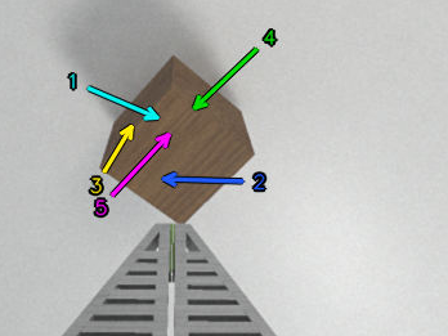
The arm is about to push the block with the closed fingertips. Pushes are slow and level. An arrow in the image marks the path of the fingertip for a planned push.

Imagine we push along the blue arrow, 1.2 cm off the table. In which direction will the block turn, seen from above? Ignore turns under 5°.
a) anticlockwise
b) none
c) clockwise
c
